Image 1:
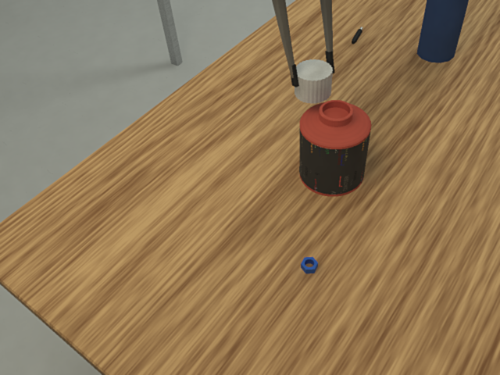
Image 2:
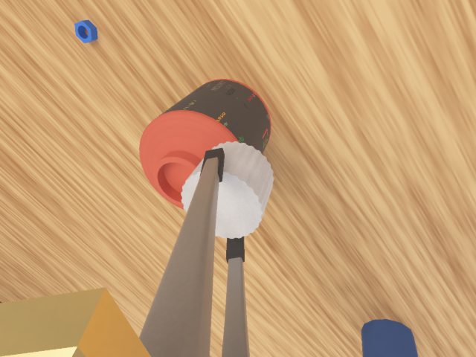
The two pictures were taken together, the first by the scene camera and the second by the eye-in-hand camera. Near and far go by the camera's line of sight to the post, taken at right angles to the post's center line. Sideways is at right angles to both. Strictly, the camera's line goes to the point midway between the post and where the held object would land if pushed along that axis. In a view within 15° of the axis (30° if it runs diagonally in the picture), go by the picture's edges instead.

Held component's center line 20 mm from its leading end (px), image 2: (227, 193)
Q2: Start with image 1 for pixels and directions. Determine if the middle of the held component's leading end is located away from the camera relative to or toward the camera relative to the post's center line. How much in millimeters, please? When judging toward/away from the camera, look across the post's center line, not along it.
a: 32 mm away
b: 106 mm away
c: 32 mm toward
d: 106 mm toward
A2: a
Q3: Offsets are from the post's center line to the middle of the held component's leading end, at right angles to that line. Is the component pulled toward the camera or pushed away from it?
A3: pushed
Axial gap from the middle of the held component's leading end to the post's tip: 0 mm
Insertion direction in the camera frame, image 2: [0.28, -0.53, 0.80]
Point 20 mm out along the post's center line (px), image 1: (337, 95)
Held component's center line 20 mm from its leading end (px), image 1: (313, 78)
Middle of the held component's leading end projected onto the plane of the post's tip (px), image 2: (237, 174)
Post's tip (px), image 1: (336, 109)
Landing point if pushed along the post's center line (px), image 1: (312, 92)
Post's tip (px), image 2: (179, 183)
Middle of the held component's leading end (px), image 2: (237, 174)
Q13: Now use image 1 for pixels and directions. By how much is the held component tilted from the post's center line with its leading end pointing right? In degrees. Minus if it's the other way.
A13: 0
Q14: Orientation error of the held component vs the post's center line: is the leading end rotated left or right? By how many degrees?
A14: 0°
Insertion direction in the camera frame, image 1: [0.07, 0.67, 0.74]
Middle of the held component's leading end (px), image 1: (312, 92)
